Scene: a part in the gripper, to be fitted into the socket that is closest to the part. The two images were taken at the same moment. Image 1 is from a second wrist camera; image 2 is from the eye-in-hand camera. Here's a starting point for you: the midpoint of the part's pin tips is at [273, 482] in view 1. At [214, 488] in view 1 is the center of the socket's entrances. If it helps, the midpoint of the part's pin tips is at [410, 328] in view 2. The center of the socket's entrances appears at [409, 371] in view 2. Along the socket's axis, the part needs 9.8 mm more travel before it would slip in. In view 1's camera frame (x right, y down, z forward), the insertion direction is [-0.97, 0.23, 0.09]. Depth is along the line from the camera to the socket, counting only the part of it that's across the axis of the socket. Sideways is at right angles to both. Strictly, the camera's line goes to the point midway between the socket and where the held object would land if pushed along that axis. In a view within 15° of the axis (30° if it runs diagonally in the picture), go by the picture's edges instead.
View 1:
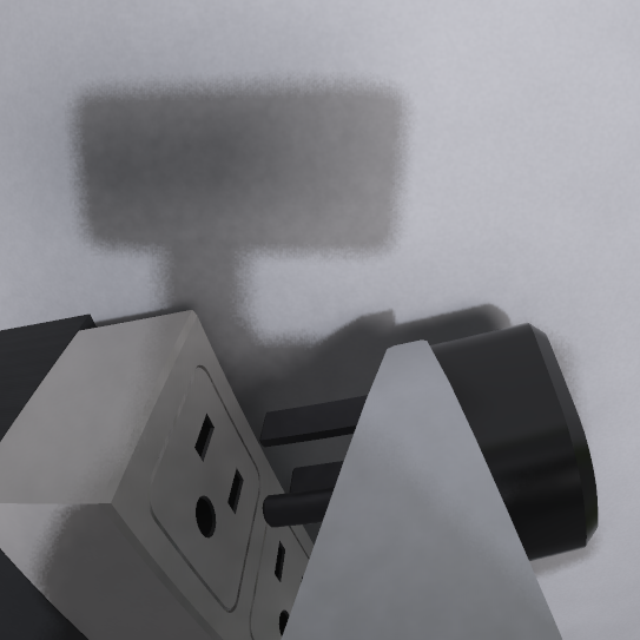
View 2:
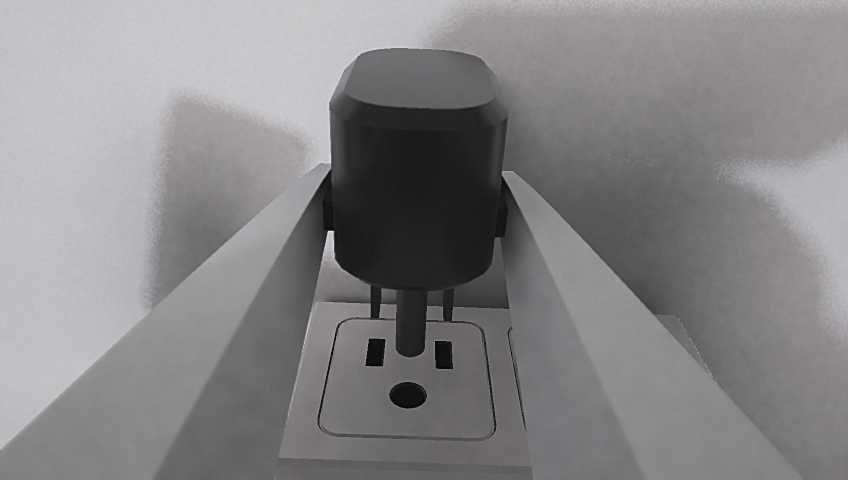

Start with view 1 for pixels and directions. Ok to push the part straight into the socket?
Yes. It's lined up and straight, so push it straight in.
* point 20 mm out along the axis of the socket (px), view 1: [338, 473]
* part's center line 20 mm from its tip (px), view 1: [405, 462]
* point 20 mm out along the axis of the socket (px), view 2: [412, 278]
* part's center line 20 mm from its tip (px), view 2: [414, 225]
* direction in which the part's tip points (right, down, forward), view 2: [-0.04, 0.87, 0.49]
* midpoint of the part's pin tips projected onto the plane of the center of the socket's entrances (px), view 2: [409, 371]
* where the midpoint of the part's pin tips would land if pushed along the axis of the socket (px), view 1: [214, 488]

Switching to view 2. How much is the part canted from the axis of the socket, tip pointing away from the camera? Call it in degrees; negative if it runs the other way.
0
